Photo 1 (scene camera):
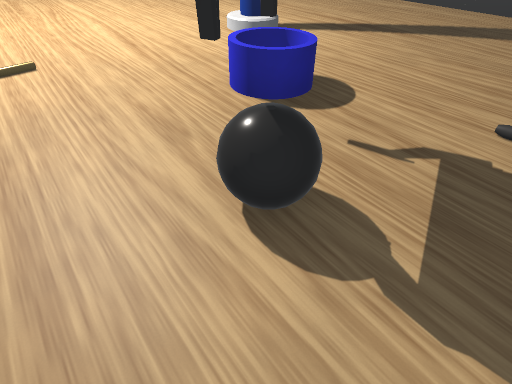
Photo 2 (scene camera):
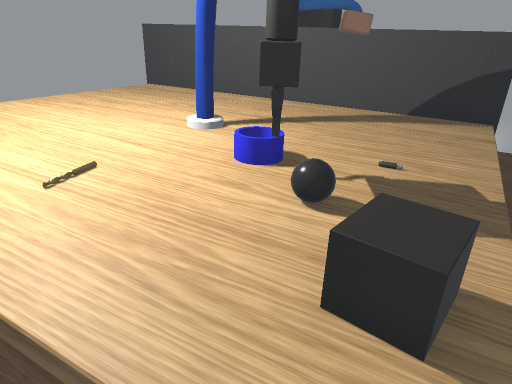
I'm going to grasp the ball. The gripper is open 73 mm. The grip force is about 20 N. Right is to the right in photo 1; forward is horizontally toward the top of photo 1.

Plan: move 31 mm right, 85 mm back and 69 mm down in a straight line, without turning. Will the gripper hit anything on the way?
Yes
